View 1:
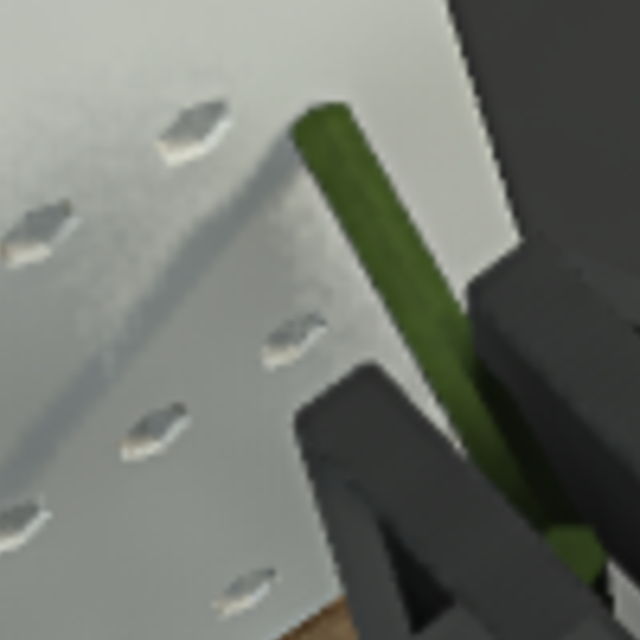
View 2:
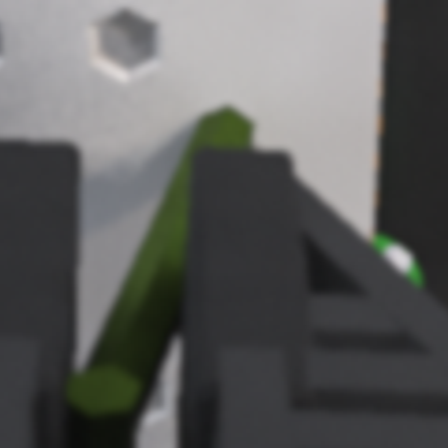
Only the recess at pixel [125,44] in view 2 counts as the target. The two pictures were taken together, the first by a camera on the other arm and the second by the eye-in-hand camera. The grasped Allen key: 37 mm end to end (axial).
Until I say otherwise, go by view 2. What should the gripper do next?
Tilt the grasped Allen key's tail end 8 degrees to the right, pivoting on its tip. Twist it 4 degrees anticlockwise, as seen from its tail end. Shift the grasped Allen key 8.2 mm to the left and 4.8 mm nearer to the camera. Then guide it straight in.
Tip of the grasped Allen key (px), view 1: [317, 120]
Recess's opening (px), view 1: [195, 131]
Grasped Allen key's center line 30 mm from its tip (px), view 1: [536, 509]
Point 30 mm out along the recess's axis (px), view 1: [478, 496]
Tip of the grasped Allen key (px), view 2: [228, 130]
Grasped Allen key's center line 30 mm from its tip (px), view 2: [122, 373]
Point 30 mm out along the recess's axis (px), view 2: [65, 276]
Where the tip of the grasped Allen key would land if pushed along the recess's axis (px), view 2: [228, 128]
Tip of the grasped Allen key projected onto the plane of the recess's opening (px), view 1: [314, 115]
